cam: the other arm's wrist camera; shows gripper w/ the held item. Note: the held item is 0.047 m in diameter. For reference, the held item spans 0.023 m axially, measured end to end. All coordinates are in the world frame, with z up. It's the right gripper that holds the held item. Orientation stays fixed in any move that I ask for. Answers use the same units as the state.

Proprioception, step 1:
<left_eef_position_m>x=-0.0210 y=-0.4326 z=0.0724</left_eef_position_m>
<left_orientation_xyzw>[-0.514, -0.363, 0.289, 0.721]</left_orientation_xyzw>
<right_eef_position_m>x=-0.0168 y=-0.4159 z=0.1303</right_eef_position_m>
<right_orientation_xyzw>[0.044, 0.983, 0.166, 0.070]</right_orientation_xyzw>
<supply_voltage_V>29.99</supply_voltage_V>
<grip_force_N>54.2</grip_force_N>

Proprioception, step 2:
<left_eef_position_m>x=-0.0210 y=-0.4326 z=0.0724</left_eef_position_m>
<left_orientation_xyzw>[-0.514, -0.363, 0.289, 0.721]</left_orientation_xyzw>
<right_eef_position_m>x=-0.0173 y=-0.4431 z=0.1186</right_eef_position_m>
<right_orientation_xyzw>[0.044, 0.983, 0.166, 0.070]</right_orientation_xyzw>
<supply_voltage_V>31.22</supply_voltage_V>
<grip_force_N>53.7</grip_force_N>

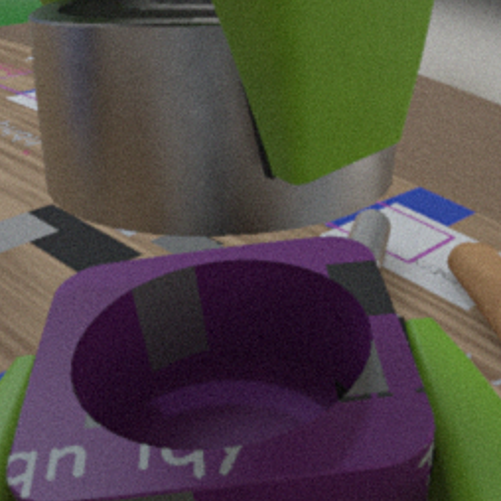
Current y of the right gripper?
-0.4431 m

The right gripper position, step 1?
x=-0.0168 y=-0.4159 z=0.1303

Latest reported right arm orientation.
[0.044, 0.983, 0.166, 0.070]
